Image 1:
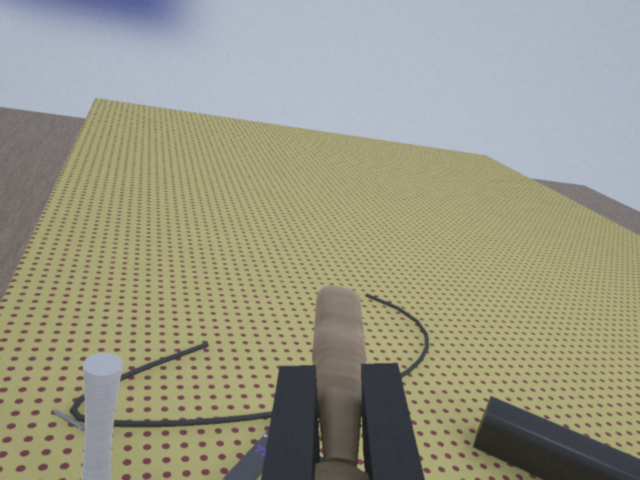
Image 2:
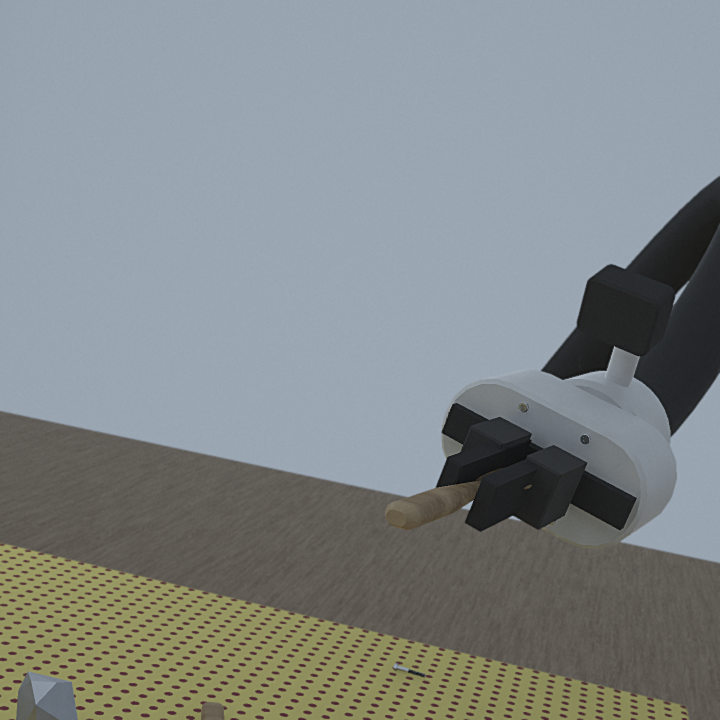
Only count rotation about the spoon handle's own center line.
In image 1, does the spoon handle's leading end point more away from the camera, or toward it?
away
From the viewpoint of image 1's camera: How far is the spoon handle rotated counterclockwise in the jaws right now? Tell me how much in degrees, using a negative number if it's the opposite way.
-14
